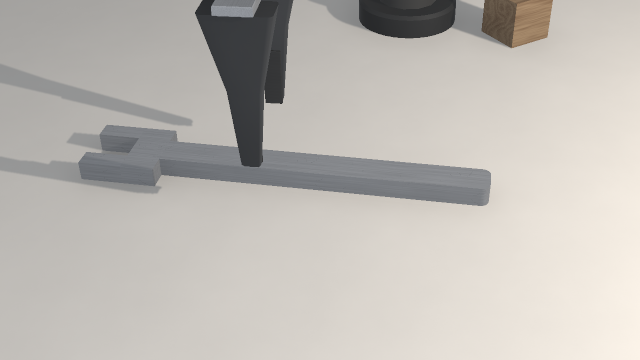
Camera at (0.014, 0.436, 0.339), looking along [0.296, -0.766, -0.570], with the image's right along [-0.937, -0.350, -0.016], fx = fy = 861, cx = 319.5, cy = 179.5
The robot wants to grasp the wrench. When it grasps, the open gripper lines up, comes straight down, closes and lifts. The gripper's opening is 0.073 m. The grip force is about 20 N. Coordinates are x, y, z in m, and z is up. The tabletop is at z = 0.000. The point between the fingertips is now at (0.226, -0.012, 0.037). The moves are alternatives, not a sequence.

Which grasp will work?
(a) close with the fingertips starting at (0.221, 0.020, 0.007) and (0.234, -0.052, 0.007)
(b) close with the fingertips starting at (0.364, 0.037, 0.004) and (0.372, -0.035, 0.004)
(a)

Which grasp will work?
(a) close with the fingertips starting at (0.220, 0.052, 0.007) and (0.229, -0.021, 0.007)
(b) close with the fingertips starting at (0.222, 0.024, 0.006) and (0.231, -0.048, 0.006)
(b)

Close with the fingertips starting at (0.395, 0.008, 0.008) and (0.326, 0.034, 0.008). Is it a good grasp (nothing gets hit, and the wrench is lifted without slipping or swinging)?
No.
